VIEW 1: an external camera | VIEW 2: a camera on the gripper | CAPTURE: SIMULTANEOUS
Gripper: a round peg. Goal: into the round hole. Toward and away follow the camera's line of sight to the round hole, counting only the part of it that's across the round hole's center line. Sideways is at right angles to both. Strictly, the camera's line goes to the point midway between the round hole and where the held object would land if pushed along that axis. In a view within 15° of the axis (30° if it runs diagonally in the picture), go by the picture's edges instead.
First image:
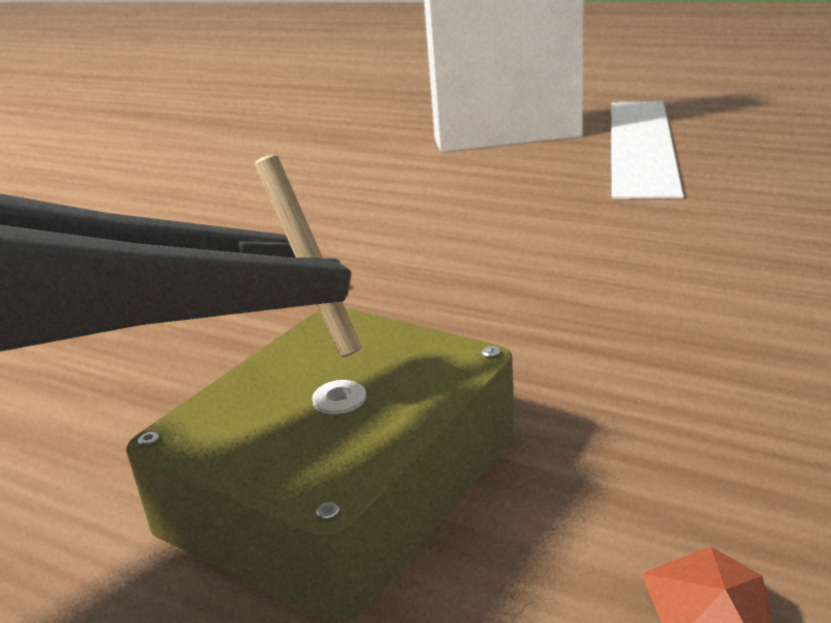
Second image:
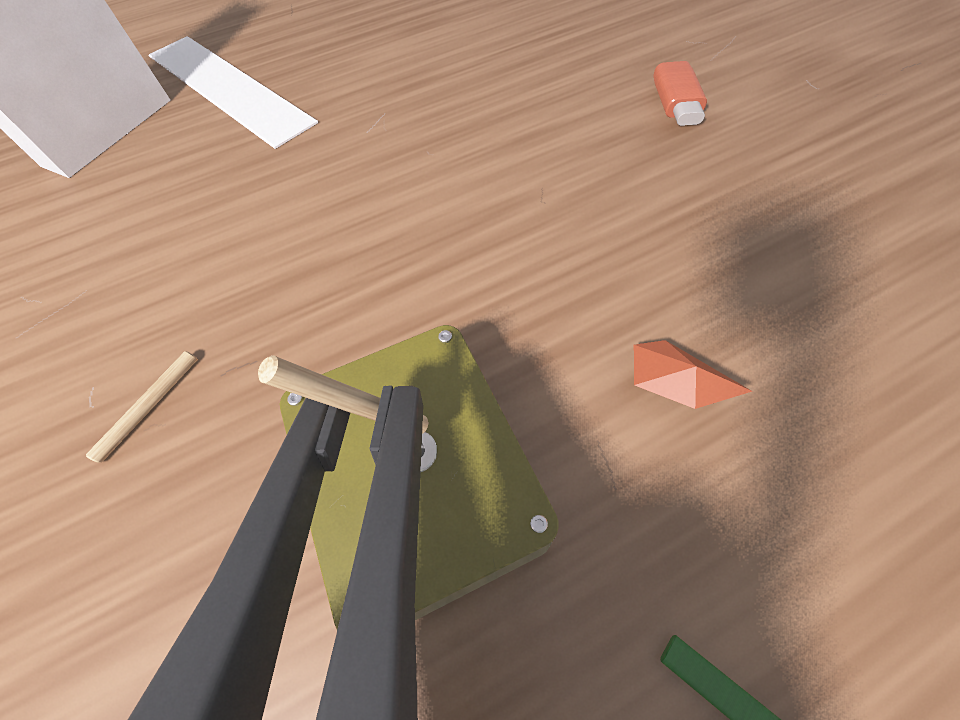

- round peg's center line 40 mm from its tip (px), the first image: x=279, y=190
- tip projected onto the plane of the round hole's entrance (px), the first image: x=357, y=395
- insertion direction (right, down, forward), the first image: [0.08, 0.88, 0.46]
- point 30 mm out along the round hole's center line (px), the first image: x=321, y=280
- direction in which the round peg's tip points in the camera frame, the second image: [0.51, 0.34, 0.79]
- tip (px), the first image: x=351, y=353
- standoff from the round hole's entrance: 11.6 mm
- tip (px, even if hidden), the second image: x=421, y=425
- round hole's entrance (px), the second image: x=415, y=450
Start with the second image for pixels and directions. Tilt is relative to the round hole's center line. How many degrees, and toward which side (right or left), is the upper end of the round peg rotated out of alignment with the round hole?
26.5° to the left
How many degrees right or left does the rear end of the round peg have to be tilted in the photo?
26.5° right.
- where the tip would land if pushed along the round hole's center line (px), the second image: x=428, y=439
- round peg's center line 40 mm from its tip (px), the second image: x=300, y=380
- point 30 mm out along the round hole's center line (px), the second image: x=391, y=410
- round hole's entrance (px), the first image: x=338, y=393
